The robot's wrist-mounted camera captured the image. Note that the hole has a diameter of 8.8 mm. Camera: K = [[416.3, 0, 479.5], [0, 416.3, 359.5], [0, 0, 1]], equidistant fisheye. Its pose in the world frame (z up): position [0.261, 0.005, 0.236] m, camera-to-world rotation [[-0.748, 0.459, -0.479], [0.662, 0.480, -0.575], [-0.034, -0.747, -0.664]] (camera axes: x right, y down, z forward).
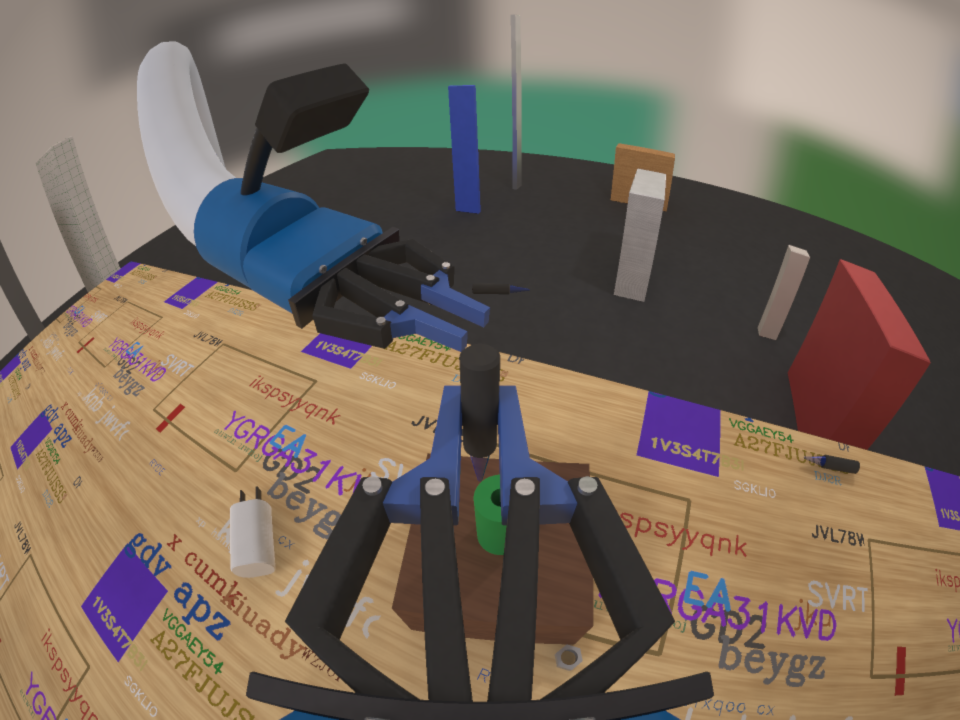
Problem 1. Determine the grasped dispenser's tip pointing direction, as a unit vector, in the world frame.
[0.04, -0.01, -1.00]
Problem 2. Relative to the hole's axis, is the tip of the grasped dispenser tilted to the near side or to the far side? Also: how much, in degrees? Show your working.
Tip at [479, 479]
50 mm back along its center line: [479, 380]
If it were straight, that would be at [473, 382]
The difference has a component of 2.2 px to the far side
At about 2.54 px/mm, that's 2.2 / 2.54 = 0.9 mm
Its tail end leans asin(0.9 / 50) = 1° that way, so its tip points to the near side
So: 1 degree to the near side
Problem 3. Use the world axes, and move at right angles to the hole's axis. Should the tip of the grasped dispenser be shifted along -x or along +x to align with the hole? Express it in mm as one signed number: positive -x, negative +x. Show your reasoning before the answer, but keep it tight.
Move right ≈ 8.0 mm, along [-0.75, 0.66, 0.00]
Move to the far side ≈ 3.4 mm, along [-0.66, -0.75, 0.00]
x: 8.0 × -0.75 + 3.4 × -0.66 = -8.2 mm
So: 8.2
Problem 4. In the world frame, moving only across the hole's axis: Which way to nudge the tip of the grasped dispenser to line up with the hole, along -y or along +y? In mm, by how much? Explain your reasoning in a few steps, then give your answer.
Move right ≈ 8.0 mm, along [-0.75, 0.66, 0.00]
Move to the far side ≈ 3.4 mm, along [-0.66, -0.75, 0.00]
y: 8.0 × 0.66 + 3.4 × -0.75 = 2.7 mm
So: 2.7 mm +y
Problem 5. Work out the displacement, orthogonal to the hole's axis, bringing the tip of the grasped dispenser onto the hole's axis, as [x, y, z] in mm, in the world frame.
[-8.3, 2.8, 0.0]
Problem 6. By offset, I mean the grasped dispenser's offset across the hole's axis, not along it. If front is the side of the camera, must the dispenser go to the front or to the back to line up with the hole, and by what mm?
To the back, 3.4 mm.
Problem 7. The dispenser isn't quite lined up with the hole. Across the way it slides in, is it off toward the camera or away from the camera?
toward
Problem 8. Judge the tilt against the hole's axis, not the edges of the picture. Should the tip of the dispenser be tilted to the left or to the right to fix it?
The tip should be tilted to the right.
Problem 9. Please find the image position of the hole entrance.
[501, 497]
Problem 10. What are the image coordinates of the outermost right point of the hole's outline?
[512, 497]
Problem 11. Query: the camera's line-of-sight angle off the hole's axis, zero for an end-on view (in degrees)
29
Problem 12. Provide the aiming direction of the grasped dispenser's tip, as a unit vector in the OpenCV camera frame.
[0.00, 0.76, 0.65]
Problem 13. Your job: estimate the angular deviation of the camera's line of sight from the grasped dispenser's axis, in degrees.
33
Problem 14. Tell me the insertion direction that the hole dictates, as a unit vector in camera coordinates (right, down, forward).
[0.03, 0.75, 0.66]
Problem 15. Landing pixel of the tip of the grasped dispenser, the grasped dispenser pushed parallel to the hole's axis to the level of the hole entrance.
[481, 505]
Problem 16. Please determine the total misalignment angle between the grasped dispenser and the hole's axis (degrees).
2
